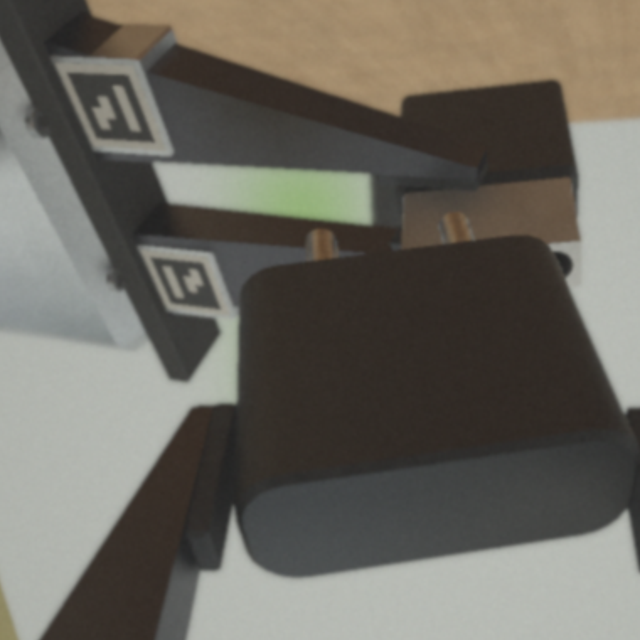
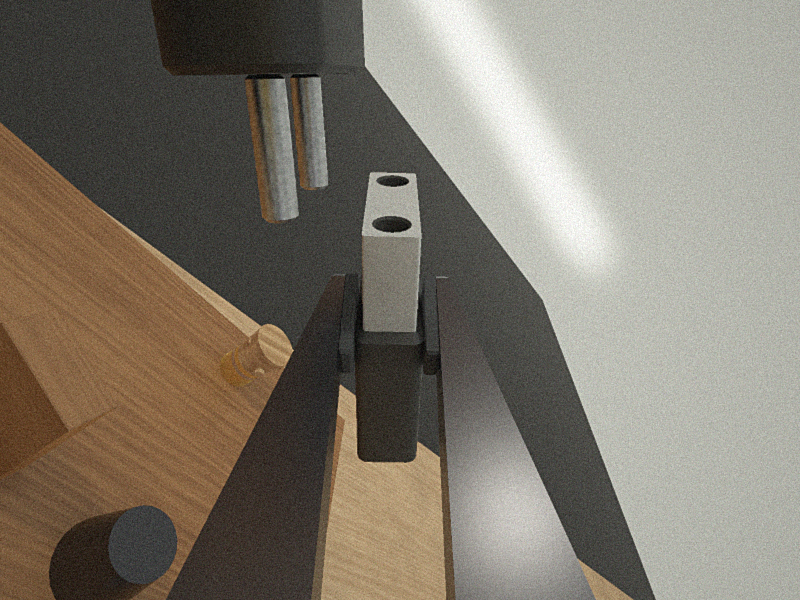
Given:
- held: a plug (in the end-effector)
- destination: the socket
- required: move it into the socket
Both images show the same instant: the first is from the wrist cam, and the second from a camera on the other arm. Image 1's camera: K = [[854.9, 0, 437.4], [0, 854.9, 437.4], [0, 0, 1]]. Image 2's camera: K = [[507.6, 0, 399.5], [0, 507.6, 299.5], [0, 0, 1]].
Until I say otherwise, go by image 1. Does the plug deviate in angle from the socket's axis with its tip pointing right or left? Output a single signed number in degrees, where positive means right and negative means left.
-9
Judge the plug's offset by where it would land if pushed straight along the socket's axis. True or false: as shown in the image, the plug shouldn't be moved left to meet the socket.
True
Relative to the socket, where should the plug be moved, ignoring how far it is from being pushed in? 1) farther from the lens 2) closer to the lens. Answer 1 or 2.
1
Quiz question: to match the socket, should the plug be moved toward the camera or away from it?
Away from it
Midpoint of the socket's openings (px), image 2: [392, 200]
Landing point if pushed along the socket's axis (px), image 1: [388, 210]
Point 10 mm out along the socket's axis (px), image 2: [393, 140]
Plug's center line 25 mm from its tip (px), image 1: [409, 342]
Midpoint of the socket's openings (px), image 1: [492, 272]
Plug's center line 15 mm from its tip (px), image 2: [288, 85]
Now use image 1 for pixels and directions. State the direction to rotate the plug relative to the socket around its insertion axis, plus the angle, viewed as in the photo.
counterclockwise, 4°
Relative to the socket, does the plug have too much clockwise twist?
Yes.
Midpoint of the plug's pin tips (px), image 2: [299, 201]
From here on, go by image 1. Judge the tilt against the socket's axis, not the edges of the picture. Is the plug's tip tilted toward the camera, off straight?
No.
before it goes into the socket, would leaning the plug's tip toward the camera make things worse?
no
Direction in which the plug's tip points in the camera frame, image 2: [0.02, 0.91, 0.41]
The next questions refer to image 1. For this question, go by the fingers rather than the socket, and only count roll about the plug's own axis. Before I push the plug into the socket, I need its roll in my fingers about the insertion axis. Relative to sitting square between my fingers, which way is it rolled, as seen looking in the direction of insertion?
Counterclockwise
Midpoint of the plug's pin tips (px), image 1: [387, 232]
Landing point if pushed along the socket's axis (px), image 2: [302, 235]
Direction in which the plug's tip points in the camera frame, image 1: [-0.15, -0.70, 0.69]
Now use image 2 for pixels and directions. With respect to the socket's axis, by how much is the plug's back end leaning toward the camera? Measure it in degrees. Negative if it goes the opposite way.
-9
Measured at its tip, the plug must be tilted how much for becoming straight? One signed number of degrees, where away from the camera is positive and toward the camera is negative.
+9°
